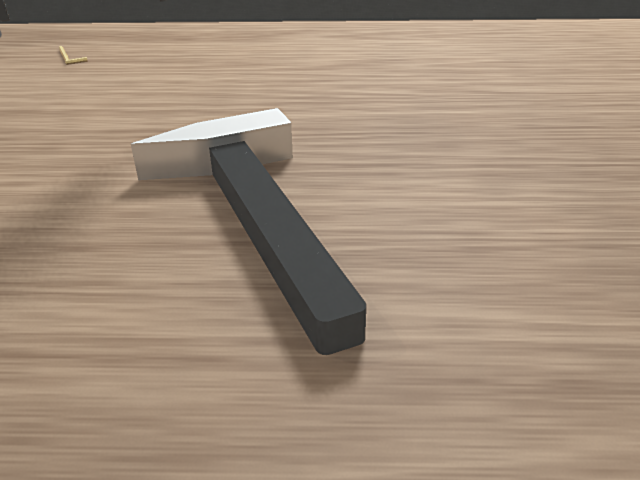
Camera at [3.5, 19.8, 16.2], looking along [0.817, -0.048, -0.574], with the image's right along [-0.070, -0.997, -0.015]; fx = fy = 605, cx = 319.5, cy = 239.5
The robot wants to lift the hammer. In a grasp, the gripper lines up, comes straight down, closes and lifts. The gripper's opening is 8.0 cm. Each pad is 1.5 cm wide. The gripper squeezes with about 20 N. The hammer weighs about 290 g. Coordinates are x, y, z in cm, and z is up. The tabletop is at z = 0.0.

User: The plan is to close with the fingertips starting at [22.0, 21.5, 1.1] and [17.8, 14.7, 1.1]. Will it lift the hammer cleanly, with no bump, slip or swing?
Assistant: No
